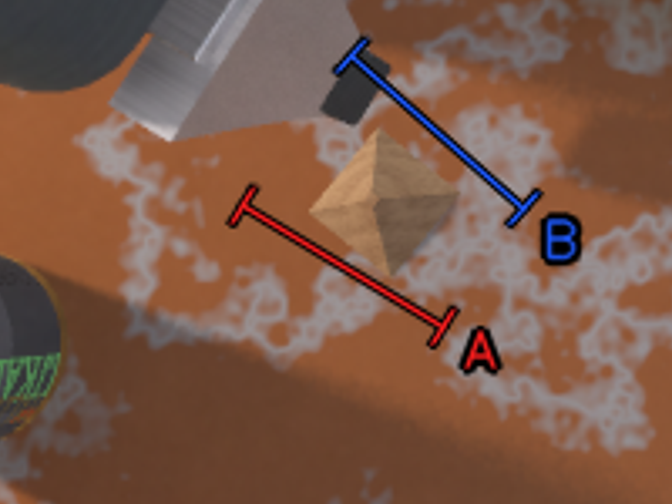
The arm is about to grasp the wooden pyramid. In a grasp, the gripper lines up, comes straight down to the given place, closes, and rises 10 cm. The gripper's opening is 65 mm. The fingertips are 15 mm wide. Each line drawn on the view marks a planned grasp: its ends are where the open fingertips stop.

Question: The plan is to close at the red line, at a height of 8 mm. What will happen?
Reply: The fingers miss it, and close on air.
